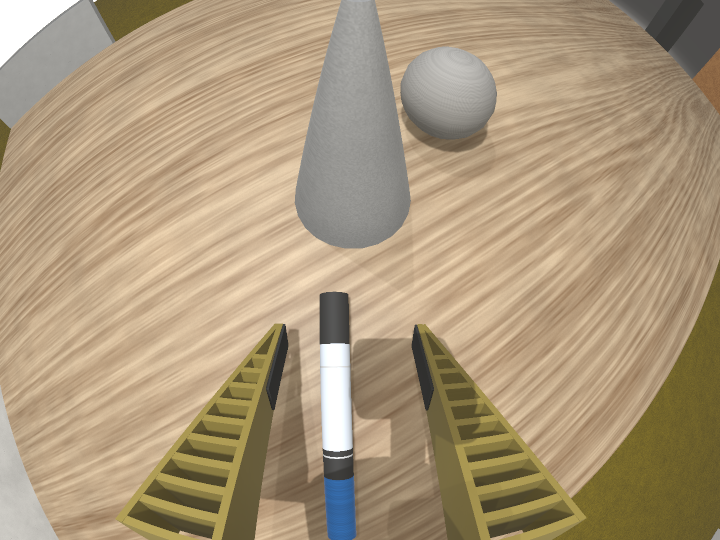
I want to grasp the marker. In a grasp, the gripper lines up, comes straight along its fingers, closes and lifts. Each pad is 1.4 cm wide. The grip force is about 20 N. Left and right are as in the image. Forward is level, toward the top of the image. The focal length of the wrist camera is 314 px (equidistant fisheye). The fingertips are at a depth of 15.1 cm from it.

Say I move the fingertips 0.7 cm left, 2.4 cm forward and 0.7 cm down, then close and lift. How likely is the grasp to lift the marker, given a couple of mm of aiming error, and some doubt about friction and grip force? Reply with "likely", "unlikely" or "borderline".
borderline

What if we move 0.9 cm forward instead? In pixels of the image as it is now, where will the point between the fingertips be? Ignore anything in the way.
[350, 317]
